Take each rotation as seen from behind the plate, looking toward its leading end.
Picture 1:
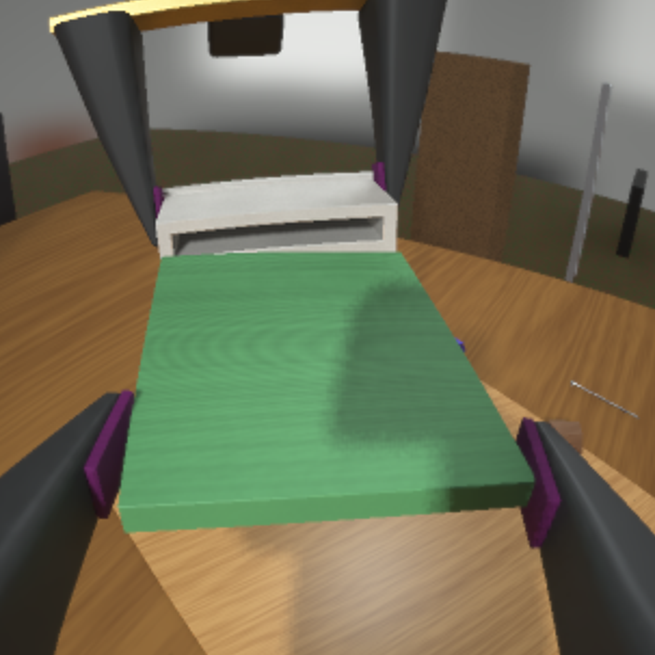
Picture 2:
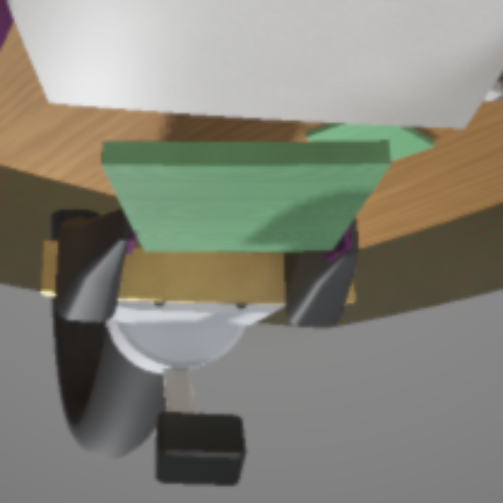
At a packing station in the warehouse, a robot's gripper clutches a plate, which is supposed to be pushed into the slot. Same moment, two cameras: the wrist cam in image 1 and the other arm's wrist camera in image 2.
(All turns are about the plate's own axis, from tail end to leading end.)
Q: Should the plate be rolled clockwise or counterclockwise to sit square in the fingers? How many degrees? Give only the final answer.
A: 0°
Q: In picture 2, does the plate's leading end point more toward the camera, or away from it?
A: Toward
